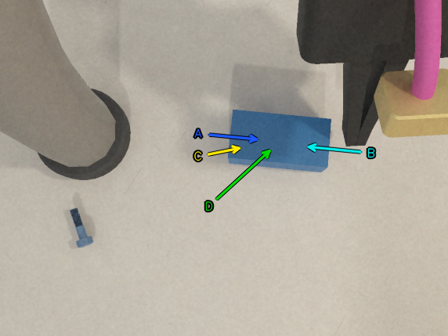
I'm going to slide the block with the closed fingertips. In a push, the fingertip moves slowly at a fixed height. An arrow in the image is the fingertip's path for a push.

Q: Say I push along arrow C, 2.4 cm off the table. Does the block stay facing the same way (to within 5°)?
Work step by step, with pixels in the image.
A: The push goes from (208, 154) to (239, 148).
In the image, it goes mostly right.
The center of mass is at (278, 141).
The push's line passes through the center of mass.
Pushing right, through the center of mass, slides it with almost no turn.
Answer: Yes
